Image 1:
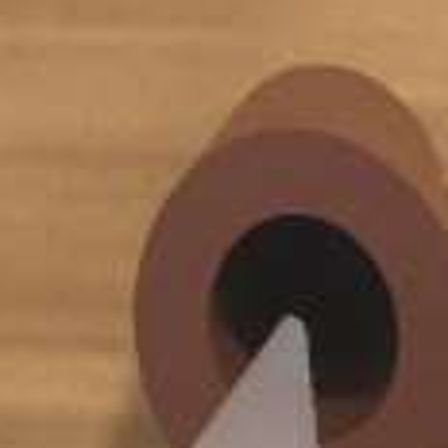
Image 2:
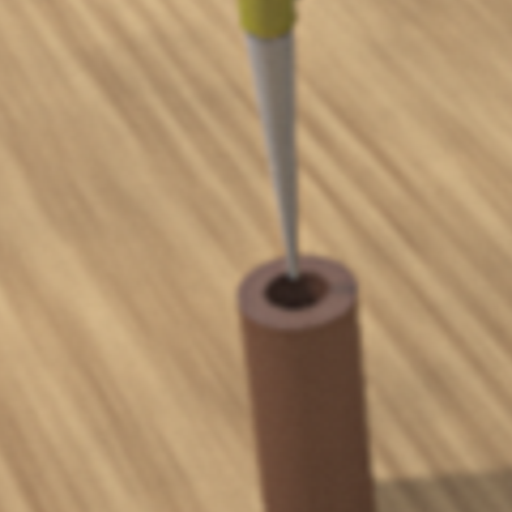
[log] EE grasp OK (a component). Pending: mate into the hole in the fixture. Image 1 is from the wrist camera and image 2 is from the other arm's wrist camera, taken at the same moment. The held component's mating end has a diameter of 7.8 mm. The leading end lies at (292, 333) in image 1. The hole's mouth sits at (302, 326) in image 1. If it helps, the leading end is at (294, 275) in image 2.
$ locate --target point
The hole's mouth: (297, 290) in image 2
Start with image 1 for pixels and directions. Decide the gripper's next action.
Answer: It's lined up and straight, so guide it straight in.
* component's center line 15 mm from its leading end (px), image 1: (276, 399)
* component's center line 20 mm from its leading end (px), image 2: (284, 172)
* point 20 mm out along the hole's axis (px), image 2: (286, 188)
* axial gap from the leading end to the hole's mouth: 3.4 mm
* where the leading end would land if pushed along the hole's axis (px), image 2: (296, 292)
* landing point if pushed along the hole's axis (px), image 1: (294, 320)
